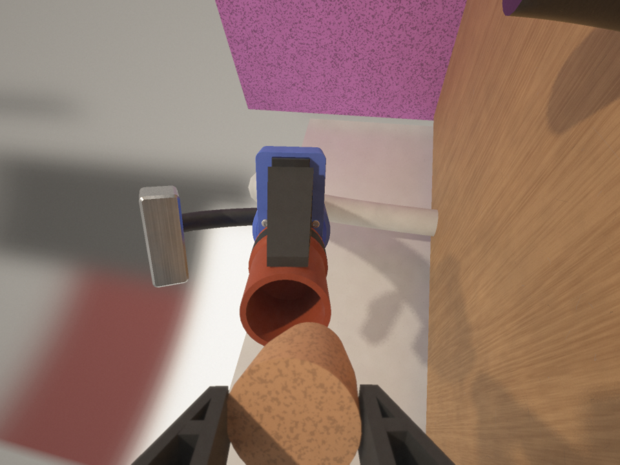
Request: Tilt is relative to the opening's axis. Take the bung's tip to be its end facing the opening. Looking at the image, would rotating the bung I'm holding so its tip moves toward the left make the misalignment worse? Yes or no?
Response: No
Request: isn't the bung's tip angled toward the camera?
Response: no
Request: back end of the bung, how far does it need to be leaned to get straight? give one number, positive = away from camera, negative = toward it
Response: +16°
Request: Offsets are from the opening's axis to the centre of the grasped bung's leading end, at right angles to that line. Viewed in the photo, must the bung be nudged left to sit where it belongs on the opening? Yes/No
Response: Yes
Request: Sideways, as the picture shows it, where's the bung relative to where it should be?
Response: Too far right
